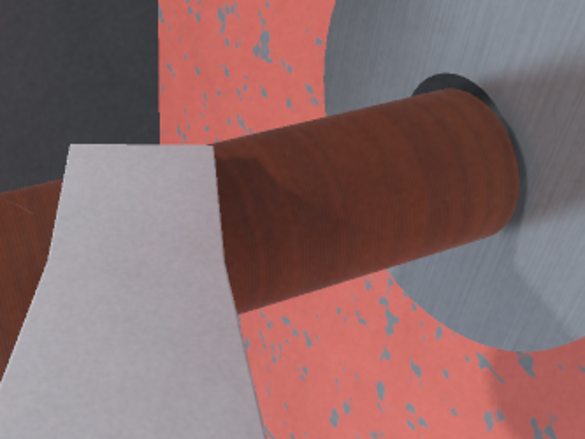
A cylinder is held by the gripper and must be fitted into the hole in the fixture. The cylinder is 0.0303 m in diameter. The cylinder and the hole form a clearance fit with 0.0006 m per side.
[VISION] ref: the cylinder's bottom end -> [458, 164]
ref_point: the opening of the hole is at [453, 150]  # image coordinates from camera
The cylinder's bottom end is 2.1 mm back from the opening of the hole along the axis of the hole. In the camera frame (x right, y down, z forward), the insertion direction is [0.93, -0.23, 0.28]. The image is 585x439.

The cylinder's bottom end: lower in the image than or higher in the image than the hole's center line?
lower
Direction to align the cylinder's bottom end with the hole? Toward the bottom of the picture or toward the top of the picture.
up
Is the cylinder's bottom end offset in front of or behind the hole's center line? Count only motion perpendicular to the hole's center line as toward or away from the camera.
in front
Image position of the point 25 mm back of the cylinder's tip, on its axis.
[349, 194]
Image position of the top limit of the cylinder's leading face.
[436, 91]
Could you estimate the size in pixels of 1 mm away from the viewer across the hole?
3.3
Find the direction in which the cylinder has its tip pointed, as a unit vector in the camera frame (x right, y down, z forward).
[0.93, -0.23, 0.28]
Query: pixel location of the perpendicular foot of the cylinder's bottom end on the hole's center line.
[444, 152]
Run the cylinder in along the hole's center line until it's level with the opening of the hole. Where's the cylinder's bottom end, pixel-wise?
[466, 162]
